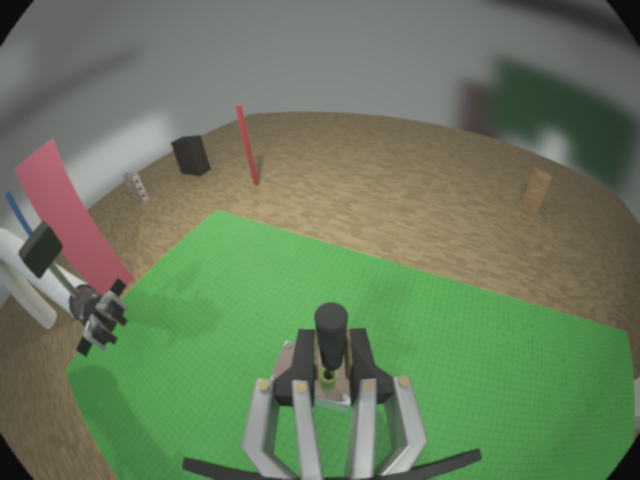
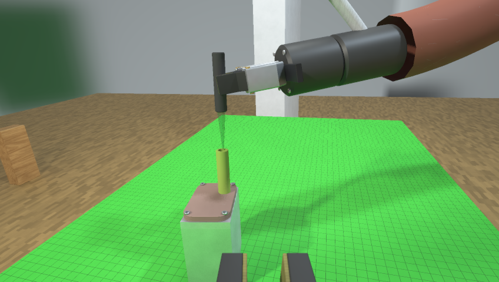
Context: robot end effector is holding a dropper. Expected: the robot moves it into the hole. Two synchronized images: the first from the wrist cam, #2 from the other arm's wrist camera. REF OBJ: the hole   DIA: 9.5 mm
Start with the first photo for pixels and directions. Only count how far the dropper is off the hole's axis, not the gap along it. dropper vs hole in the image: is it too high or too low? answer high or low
low

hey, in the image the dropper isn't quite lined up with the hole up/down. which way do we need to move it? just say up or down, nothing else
up

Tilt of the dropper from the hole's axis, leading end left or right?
Right
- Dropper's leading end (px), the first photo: [332, 376]
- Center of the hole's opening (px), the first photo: [328, 374]
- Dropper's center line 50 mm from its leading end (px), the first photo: [331, 358]
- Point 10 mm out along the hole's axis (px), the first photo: [329, 371]
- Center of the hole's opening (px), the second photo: [222, 149]
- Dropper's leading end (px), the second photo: [223, 149]
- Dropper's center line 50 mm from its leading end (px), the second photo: [220, 106]
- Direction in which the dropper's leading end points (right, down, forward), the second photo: [0.02, 0.95, 0.31]
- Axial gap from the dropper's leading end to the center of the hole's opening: 0 mm
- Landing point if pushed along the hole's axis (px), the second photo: [223, 149]
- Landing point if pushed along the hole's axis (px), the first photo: [332, 376]
